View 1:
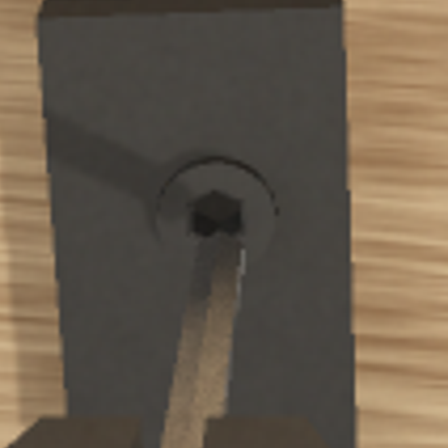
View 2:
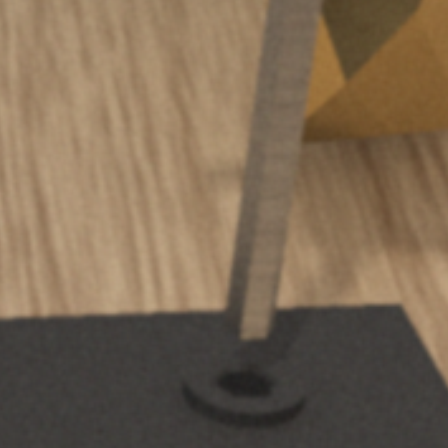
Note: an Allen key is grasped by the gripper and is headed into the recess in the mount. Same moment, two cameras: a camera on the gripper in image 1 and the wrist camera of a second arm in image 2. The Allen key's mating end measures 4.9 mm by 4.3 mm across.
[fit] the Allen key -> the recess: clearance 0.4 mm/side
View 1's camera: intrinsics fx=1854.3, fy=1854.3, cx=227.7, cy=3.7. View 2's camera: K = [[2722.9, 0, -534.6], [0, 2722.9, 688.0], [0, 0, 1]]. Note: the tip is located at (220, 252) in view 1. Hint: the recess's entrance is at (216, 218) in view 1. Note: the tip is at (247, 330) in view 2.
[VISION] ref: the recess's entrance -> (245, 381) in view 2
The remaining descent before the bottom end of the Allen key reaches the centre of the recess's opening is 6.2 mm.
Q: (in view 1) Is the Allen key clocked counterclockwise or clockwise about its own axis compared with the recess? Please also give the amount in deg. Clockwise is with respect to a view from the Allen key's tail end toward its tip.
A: 2° clockwise
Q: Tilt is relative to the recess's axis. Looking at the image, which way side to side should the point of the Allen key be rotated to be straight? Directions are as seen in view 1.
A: Left
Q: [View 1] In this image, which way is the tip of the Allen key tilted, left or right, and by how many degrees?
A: Right, 2 degrees
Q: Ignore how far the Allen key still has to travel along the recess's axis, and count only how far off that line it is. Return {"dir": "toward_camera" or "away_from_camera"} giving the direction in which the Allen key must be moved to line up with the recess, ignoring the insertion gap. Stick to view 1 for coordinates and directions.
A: {"dir": "toward_camera"}
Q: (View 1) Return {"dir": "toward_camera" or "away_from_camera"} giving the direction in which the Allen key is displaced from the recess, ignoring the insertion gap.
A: {"dir": "away_from_camera"}
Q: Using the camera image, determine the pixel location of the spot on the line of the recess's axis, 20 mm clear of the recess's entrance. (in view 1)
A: (210, 307)
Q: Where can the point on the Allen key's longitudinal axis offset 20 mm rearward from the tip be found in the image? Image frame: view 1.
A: (205, 352)
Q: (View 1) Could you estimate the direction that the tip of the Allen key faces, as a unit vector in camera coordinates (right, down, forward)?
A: [0.06, -0.30, 0.95]
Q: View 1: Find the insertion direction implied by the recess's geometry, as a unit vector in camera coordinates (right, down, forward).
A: [0.02, -0.28, 0.96]
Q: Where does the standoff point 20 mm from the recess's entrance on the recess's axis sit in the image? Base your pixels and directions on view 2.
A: (278, 202)
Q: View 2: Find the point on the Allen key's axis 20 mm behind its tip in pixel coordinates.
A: (274, 142)
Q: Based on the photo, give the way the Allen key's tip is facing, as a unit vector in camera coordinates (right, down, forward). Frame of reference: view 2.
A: [0.04, 0.81, 0.59]
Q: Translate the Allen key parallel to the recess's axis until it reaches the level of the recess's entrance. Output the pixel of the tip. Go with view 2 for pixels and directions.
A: (237, 384)
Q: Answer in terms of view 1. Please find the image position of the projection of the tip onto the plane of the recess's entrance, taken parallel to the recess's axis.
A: (222, 227)
